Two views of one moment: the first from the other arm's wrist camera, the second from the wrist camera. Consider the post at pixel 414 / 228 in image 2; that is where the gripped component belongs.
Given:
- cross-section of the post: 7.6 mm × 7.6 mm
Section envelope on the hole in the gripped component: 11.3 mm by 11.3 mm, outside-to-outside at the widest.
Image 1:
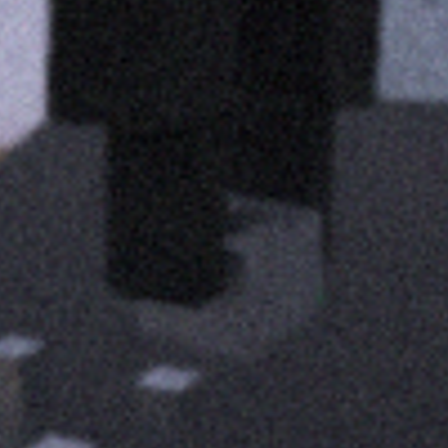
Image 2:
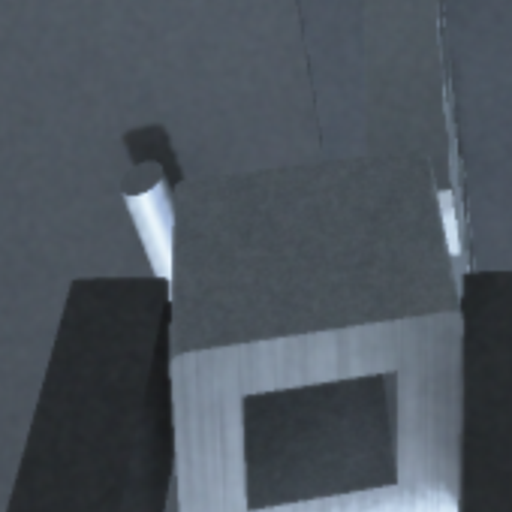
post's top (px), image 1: (169, 378)
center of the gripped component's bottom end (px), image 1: (230, 322)
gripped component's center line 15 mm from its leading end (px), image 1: (227, 232)
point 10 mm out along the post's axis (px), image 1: (168, 317)
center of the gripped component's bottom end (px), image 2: (305, 262)
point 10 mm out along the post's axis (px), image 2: (419, 321)
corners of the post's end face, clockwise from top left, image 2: (367, 203), (451, 189), (459, 253), (377, 267)
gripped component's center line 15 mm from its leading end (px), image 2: (319, 417)
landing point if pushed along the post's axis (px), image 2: (307, 194)
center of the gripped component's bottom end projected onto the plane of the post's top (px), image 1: (229, 366)
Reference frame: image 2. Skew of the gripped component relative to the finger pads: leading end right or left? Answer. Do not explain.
left
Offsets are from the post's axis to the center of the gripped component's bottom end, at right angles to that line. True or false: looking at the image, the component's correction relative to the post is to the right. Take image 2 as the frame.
True
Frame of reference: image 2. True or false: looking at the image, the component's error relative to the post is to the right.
False
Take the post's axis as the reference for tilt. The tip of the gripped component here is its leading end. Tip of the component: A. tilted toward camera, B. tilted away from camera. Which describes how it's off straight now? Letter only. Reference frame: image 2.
B
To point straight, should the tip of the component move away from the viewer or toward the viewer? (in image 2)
toward
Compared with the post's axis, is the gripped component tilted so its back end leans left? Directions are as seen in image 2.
no
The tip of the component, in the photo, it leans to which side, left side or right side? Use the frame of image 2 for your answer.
left
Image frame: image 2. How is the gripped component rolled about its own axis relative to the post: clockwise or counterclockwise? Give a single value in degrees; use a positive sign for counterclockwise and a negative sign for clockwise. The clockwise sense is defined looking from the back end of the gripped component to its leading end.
-7
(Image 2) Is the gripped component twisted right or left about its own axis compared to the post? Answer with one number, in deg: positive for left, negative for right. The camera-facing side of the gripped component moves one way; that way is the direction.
-7
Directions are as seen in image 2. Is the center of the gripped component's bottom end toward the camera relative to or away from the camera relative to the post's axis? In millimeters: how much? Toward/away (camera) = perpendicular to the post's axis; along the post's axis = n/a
toward, 5 mm
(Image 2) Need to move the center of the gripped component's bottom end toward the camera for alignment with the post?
no
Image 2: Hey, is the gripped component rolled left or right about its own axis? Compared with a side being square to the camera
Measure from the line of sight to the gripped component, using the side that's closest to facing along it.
right
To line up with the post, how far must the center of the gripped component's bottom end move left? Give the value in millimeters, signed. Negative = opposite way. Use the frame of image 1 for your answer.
9
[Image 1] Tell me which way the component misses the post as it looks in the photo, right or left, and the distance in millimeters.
Right, 9 millimeters
